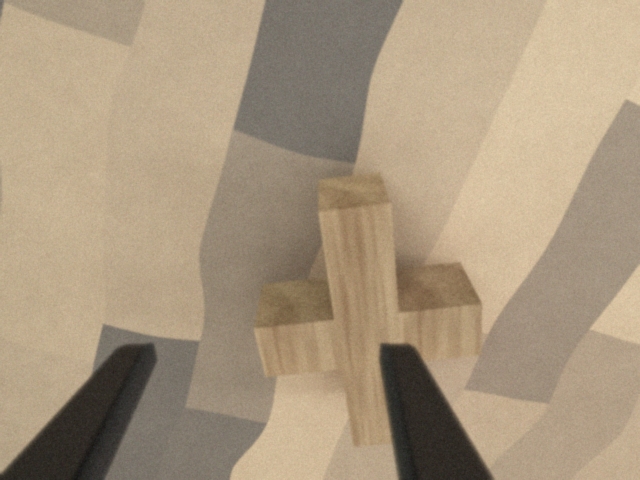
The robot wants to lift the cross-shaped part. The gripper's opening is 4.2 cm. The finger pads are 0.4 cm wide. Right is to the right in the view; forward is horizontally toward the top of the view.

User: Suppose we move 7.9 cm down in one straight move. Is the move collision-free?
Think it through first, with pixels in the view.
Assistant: Path of the gripper's tip: (267, 350) to (290, 195)
Height above the table: 9.0 cm to 1.0 cm
After 6.1 cm, a finger hits the cross-shaped part at (358, 211).
Answer: No
